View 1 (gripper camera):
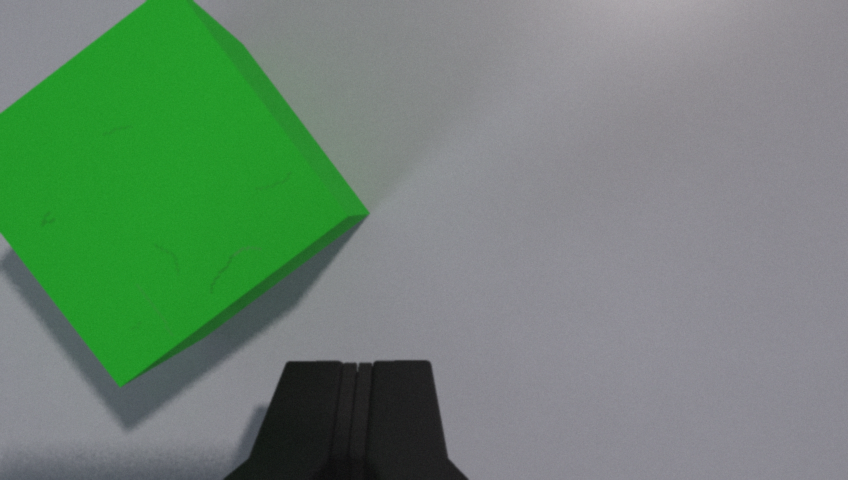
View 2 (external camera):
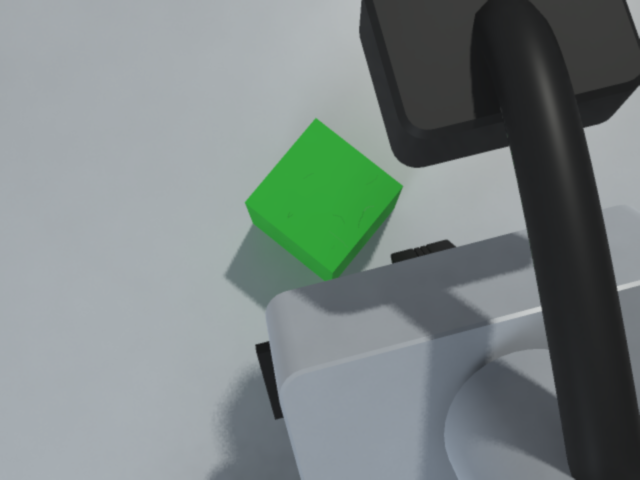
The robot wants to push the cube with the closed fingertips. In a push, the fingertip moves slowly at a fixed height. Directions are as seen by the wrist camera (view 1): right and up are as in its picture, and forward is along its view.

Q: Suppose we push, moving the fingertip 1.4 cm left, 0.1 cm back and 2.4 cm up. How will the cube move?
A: It slides, and turns counterclockwise by about 5° (seen from above).

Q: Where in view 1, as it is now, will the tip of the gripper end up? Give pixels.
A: (261, 236)

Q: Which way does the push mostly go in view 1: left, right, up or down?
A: up

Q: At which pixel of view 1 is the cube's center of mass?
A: (191, 190)

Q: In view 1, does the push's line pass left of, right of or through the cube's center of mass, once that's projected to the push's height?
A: Right of it
